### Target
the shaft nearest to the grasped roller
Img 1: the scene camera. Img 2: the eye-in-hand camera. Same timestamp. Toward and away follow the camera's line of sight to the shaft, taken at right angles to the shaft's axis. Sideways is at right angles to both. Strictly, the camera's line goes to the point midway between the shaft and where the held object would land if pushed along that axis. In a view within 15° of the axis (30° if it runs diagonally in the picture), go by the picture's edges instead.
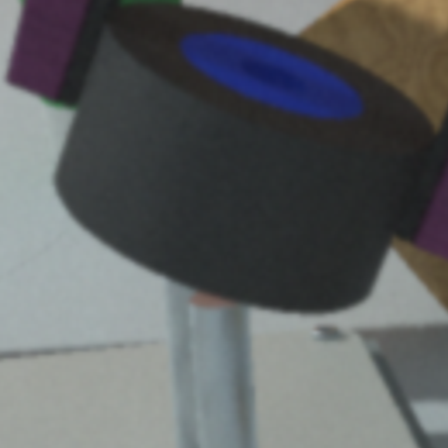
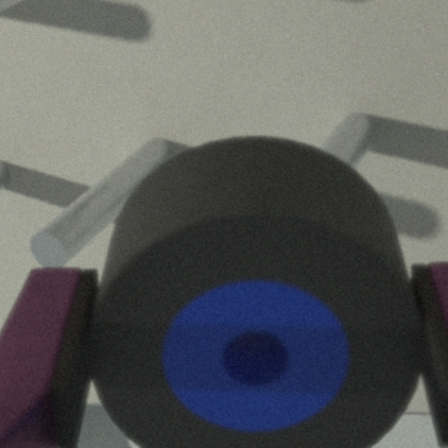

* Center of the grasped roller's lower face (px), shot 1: (212, 235)
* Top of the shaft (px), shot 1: (218, 298)
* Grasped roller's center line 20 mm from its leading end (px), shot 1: (270, 78)
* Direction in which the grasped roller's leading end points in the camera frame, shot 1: [-0.32, 0.85, 0.43]
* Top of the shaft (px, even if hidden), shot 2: (276, 236)
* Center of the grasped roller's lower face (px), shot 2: (254, 263)
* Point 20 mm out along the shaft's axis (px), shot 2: (217, 313)
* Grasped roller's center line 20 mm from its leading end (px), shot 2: (255, 356)
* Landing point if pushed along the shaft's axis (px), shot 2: (275, 236)
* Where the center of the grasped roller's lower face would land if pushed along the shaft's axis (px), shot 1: (216, 298)
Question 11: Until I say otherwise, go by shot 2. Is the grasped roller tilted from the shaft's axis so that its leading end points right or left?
Left
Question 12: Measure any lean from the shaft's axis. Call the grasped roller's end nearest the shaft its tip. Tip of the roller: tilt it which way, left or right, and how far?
20° to the right
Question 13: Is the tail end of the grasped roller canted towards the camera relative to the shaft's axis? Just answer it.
Yes
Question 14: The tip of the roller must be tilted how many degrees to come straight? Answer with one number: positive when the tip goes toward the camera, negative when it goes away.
+13°
